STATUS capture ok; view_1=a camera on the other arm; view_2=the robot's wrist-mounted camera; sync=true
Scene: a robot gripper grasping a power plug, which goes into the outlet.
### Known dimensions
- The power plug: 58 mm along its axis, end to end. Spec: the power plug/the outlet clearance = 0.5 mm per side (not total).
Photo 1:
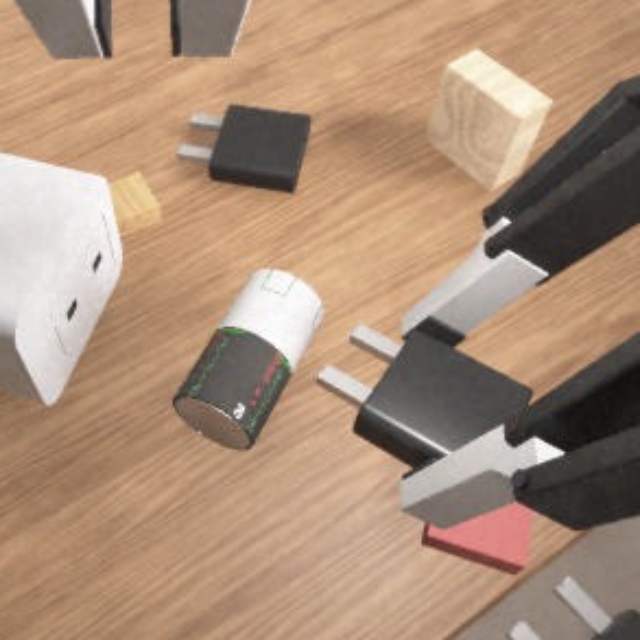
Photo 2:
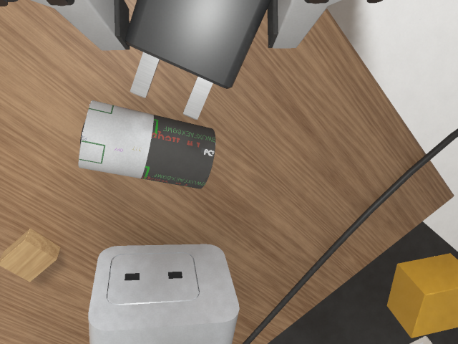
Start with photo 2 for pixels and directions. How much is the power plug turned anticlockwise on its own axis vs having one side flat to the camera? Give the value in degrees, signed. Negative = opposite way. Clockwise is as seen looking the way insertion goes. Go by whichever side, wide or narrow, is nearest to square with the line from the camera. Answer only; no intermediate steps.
-1

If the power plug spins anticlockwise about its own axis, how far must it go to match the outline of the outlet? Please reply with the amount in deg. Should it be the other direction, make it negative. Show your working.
Across its tip, its midline runs from [130, 91] to [197, 119]
Matched to the outlet, that would run from [129, 92] to [197, 117]
So it's rolled about 10° clockwise
=> 10

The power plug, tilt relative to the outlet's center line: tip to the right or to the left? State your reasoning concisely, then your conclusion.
Tip at [164, 105]
30 mm back along its center line: [192, 32]
If it were straight, that would be at [169, 25]
The difference has a component of 23.4 px to the right
At about 2.75 px/mm, that's 23.4 / 2.75 = 8.5 mm
Its back end leans asin(8.5 / 30) = 16° that way, so its tip points to the left
=> left
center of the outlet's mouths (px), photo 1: [84, 285]
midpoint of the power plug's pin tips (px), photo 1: [337, 352]
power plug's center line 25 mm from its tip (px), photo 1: [406, 390]
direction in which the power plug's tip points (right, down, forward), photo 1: [-0.81, -0.46, 0.35]
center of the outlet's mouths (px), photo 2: [154, 275]
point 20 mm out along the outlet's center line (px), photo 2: [155, 245]
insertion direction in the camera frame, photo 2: [-0.14, 0.89, 0.44]
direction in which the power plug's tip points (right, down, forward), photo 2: [-0.41, 0.84, 0.36]
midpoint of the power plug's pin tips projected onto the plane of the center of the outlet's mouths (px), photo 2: [154, 277]
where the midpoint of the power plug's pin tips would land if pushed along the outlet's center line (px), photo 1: [84, 283]
